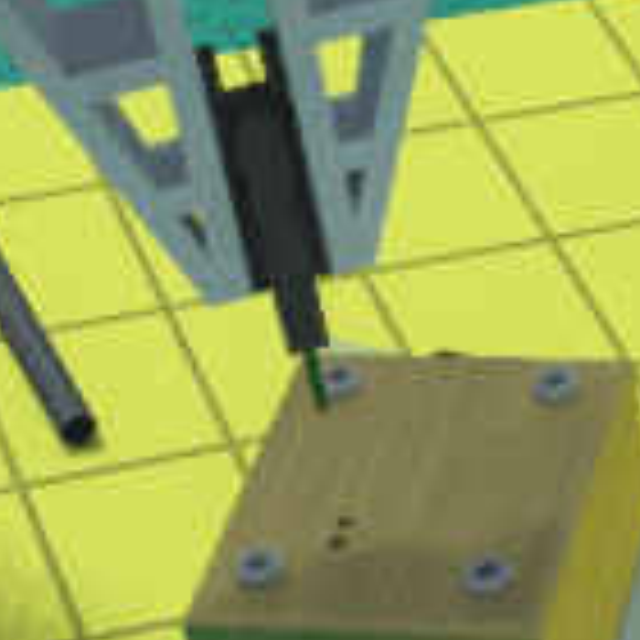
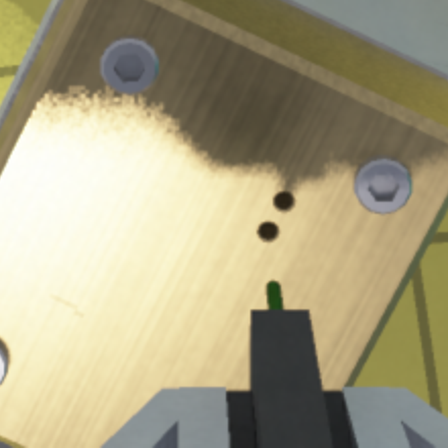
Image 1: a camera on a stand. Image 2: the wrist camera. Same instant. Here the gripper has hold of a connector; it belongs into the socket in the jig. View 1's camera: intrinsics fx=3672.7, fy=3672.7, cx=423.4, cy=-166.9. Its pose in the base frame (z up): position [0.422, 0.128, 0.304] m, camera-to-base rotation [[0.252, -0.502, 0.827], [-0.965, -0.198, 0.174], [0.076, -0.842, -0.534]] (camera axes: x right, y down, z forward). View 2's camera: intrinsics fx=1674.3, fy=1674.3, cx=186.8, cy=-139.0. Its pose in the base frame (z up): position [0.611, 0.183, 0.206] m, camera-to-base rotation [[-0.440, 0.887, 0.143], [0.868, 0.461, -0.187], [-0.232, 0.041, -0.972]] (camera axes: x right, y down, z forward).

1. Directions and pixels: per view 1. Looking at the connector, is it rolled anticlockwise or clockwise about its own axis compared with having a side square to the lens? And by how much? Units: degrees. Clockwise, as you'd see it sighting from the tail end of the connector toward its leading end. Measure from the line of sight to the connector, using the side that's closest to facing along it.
Can't tell exactly from this view: probably between 16° clockwise and 24° anticlockwise. I'd look again from closer, or from another side.
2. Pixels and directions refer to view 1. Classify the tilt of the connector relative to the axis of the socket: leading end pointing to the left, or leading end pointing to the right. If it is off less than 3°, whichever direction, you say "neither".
neither
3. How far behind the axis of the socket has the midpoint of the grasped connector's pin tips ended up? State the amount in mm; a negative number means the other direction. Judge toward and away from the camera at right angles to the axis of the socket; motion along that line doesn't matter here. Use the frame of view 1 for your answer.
1.0
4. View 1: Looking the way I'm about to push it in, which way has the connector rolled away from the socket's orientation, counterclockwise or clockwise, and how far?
Counterclockwise, 26°.
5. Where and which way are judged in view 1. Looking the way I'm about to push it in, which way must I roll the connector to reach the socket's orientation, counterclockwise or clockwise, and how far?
Clockwise, 26°.
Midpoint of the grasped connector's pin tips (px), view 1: (320, 399)
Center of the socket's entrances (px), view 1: (341, 531)
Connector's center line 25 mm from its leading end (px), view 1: (261, 151)
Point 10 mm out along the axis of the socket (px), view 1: (319, 438)
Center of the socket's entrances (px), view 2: (276, 216)
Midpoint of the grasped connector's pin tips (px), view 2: (273, 306)
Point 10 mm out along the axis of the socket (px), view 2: (284, 272)
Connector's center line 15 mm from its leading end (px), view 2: (286, 420)
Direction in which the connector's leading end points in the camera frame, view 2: [0.00, -0.16, 0.99]
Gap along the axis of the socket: 13.1 mm
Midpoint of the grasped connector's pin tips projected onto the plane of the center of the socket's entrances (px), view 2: (263, 229)
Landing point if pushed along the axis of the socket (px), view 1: (349, 522)
